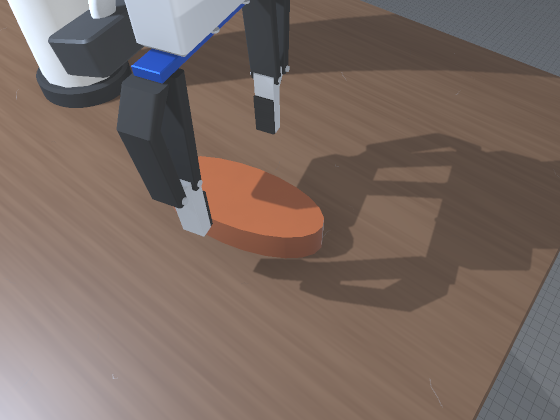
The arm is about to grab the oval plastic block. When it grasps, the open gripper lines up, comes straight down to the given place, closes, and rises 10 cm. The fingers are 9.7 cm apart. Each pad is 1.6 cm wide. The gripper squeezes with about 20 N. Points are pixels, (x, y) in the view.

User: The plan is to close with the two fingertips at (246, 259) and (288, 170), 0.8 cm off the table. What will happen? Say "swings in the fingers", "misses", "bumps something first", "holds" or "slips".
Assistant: holds
